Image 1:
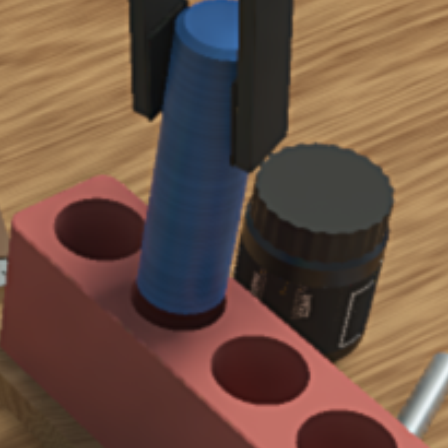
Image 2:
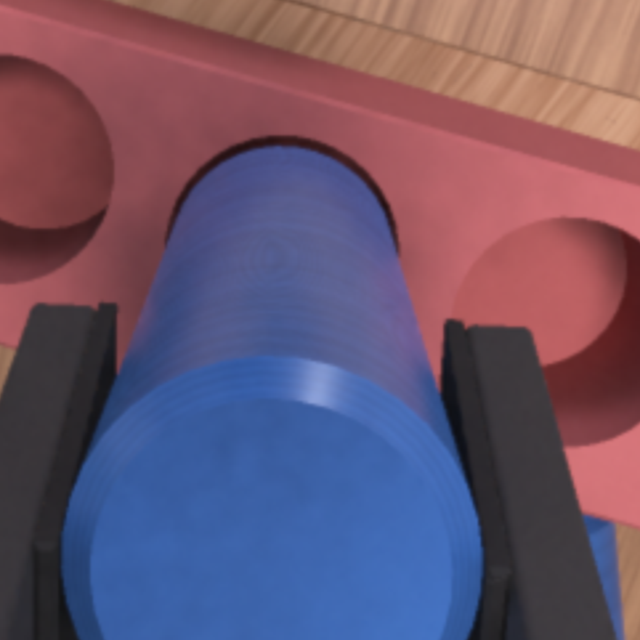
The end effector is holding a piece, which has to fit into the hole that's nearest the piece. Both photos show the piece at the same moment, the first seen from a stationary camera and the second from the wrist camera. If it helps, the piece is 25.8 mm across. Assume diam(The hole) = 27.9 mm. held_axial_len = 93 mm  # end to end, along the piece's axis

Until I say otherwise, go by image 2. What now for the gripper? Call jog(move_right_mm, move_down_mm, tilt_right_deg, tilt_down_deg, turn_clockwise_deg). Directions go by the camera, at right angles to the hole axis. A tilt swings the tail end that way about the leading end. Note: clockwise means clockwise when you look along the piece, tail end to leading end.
jog(0.0, 0.5, 0, 0, 0)
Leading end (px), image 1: (180, 287)
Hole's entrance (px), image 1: (178, 297)
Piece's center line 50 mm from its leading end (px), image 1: (204, 153)
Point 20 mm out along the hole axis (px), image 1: (187, 246)
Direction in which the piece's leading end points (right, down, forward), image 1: [-0.03, 0.68, 0.73]
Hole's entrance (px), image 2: (281, 251)
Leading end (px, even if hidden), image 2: (281, 253)
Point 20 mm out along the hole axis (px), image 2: (280, 289)
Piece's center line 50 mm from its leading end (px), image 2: (277, 373)
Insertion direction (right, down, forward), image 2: [0.05, -0.09, 1.00]
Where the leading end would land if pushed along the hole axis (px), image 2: (281, 247)
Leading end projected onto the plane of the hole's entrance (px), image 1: (179, 296)
